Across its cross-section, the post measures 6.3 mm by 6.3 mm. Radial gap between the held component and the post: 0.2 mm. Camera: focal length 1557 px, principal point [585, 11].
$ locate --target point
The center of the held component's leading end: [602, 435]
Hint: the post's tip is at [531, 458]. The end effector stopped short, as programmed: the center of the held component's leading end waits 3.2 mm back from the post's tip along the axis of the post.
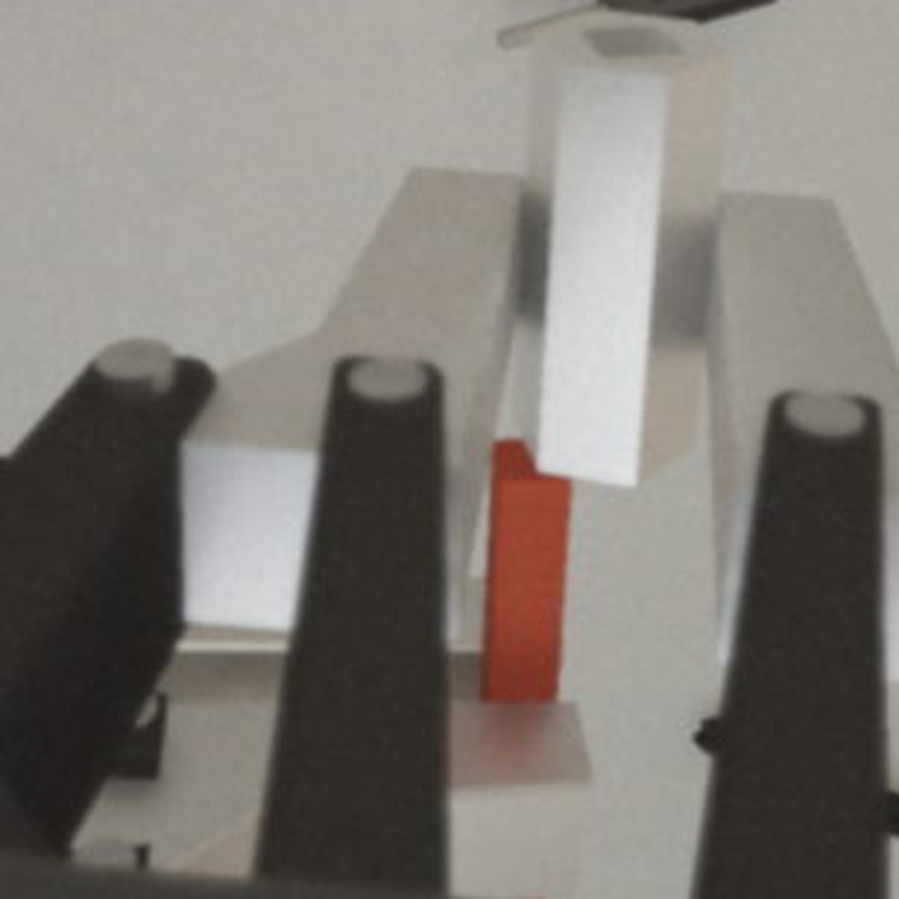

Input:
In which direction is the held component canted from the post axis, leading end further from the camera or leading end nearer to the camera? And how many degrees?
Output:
0 degrees
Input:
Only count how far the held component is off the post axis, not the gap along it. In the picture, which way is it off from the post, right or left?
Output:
right
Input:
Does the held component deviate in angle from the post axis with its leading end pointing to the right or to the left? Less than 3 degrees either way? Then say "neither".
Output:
neither
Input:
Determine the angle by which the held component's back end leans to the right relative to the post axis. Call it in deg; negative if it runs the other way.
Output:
0
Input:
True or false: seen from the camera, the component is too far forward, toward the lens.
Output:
True
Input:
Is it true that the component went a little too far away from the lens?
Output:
No
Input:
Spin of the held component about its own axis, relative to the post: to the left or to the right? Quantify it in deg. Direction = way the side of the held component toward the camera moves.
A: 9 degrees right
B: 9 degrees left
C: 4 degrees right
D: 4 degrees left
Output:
A
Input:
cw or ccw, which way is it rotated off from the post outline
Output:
ccw
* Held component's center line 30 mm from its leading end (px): [626, 104]
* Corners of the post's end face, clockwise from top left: [490, 439], [562, 436], [573, 479], [498, 482]
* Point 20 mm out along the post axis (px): [543, 247]
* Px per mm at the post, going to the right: 11.7
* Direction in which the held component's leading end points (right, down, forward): [-0.06, 0.95, 0.31]
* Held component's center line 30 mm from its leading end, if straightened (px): [626, 104]
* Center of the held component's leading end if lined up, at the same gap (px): [533, 425]
